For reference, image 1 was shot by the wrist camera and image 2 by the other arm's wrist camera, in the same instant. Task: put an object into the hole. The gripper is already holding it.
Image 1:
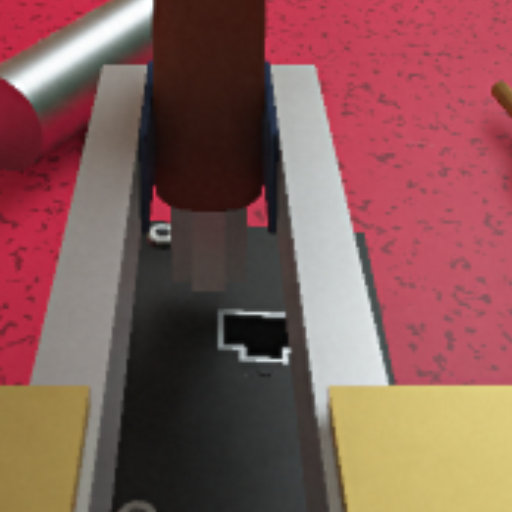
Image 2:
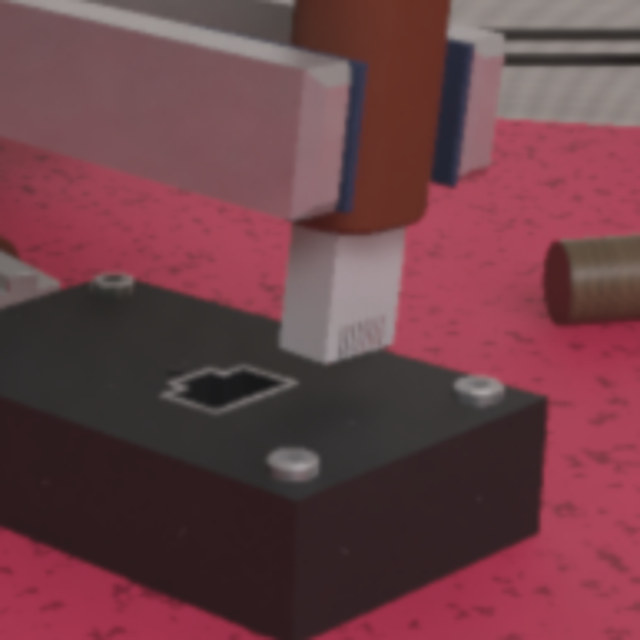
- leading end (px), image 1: [208, 271]
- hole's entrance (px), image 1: [262, 331]
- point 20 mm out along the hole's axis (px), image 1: [273, 222]
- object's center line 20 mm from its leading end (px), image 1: [208, 160]
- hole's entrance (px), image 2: [229, 389]
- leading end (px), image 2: [336, 347]
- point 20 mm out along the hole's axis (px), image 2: [231, 216]
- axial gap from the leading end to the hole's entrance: 4.6 mm
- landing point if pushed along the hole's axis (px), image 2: [334, 386]
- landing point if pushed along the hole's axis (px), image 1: [207, 294]
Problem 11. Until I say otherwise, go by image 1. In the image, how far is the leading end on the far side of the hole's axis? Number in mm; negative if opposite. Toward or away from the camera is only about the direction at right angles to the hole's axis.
7.4
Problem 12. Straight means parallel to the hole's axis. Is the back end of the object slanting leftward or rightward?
It slants leftward.
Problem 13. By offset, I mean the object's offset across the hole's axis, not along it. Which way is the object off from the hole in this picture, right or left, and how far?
Left, 9.2 mm
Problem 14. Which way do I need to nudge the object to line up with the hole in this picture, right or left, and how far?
Right, 9.2 mm
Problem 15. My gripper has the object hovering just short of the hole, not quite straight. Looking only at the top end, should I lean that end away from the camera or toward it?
Toward the camera.
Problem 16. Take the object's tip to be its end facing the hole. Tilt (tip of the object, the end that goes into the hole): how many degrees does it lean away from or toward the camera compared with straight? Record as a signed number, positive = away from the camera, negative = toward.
-2.2°
